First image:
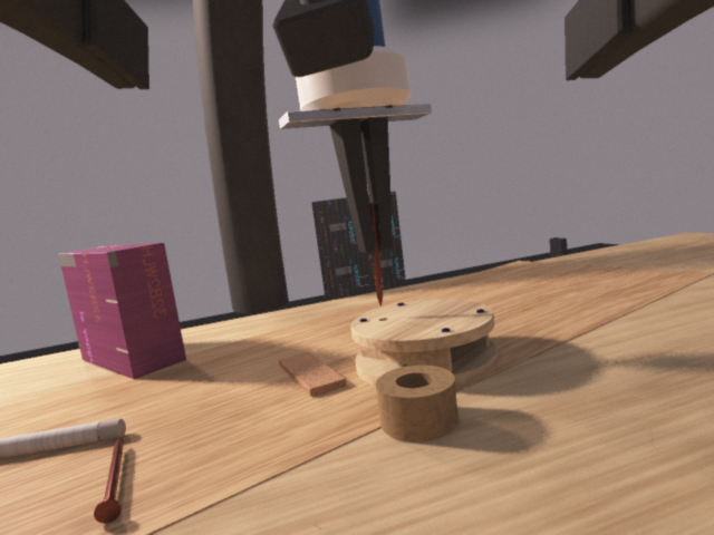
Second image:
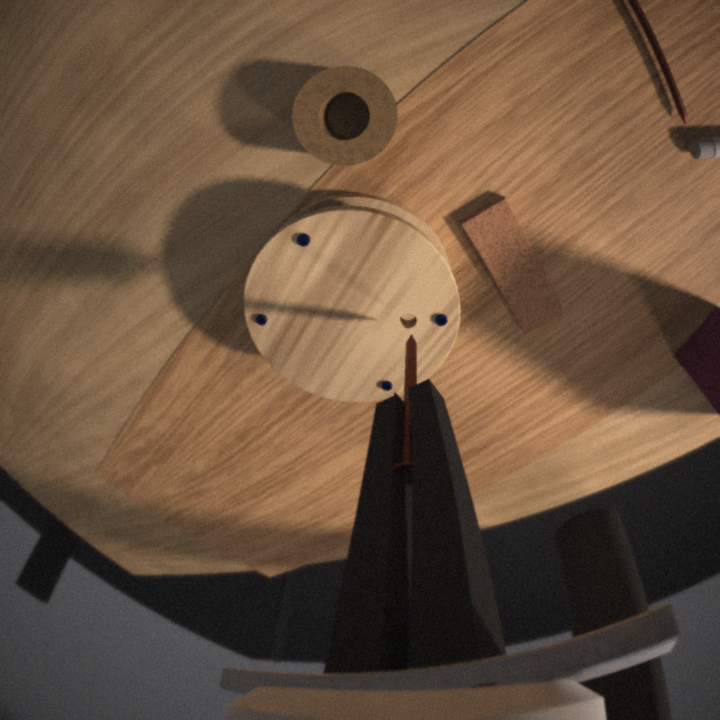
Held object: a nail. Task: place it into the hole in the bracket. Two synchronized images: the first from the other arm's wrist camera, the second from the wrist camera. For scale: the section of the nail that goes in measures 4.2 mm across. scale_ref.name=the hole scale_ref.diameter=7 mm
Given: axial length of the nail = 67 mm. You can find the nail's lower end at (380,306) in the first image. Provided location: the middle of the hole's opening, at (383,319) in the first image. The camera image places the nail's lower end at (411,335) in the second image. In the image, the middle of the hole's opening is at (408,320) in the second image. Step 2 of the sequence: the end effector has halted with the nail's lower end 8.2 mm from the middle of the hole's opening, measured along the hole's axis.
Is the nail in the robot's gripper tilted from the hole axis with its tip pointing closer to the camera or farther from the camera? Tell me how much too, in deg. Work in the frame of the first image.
closer, 1 degree

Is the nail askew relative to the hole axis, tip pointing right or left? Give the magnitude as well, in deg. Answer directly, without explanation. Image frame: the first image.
left, 2 degrees

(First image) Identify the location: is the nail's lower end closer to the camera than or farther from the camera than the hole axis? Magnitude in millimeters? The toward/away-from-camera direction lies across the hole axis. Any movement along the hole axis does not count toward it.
farther, 1.8 mm

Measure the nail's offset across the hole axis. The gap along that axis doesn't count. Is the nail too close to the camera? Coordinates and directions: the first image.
No.

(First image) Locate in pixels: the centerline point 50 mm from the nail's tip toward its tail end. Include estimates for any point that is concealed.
(374,229)

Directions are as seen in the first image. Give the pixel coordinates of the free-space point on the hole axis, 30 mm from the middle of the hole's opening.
(378,273)

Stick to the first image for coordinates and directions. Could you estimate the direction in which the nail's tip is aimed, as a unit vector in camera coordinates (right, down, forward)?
[0.09, 0.99, 0.14]

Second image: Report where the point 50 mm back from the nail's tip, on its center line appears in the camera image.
(409,429)

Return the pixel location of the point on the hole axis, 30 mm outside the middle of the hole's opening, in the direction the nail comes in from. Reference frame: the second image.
(409,364)

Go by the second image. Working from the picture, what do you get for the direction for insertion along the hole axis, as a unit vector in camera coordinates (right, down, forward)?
[0.08, -0.57, 0.82]

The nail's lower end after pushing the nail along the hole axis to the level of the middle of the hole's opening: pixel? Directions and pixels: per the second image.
(410,324)

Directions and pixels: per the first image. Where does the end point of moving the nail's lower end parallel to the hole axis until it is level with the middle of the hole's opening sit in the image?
(382,318)

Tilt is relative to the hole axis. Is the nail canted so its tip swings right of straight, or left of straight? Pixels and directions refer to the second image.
Right
